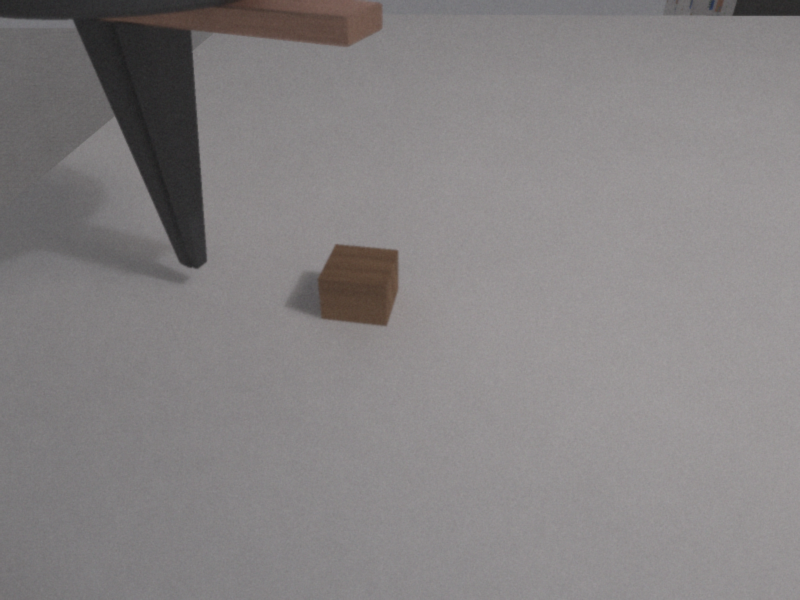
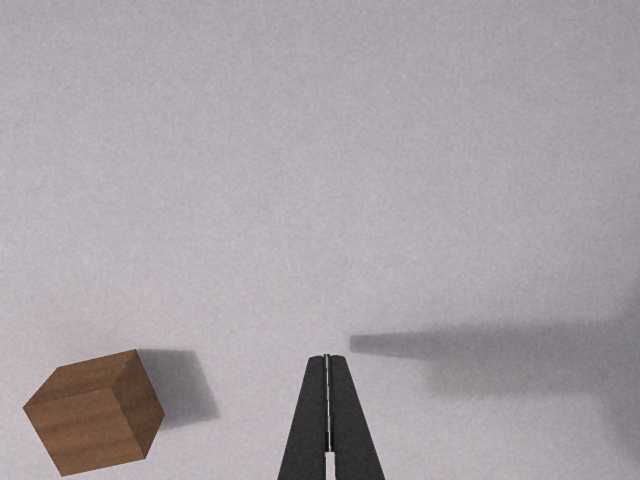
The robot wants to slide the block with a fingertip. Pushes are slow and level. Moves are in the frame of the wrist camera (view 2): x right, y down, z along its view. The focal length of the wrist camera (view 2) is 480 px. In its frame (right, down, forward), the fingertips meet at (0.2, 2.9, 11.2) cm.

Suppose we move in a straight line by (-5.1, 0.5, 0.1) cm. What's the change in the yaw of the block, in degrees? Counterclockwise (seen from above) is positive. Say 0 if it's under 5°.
26

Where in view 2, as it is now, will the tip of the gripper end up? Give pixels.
(110, 380)

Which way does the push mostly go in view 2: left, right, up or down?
left

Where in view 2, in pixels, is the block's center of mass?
(99, 411)

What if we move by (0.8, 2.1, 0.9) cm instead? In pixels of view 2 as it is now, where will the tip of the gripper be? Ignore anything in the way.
(358, 436)
